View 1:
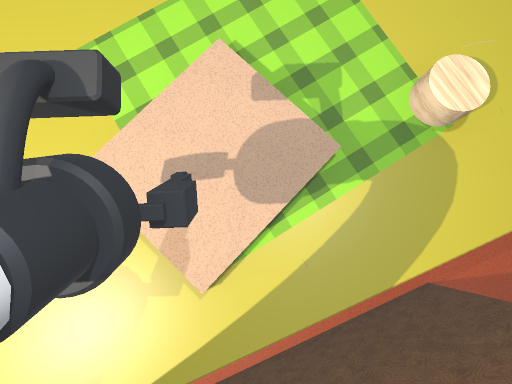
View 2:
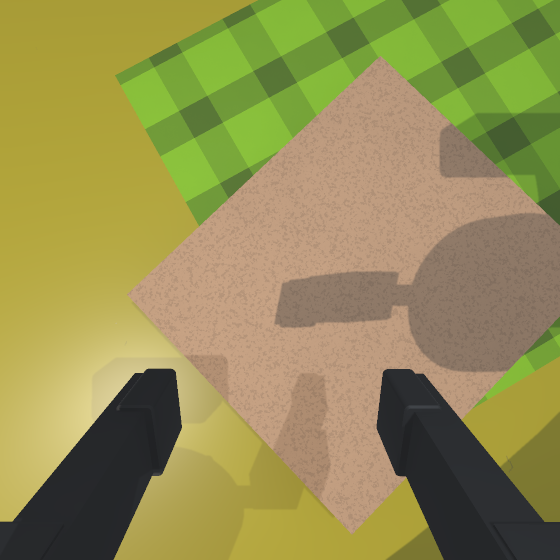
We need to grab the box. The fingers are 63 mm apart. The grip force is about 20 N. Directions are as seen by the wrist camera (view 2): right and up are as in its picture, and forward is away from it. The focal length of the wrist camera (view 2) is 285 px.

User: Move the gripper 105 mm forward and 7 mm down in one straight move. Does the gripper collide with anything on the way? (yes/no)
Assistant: yes

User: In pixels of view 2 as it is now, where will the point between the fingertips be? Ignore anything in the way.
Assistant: (279, 345)

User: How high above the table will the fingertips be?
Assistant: -11 mm

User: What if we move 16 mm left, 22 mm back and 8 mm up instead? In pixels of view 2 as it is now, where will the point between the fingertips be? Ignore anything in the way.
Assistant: (213, 404)

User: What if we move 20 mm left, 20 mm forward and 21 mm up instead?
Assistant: (226, 323)

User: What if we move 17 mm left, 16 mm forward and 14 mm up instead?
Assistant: (232, 343)

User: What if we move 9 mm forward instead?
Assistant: (279, 388)

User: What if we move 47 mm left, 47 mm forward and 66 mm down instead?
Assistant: (182, 495)

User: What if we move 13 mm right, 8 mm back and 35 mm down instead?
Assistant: (325, 531)

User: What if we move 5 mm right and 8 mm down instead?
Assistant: (296, 424)

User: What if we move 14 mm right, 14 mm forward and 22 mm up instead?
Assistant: (316, 322)
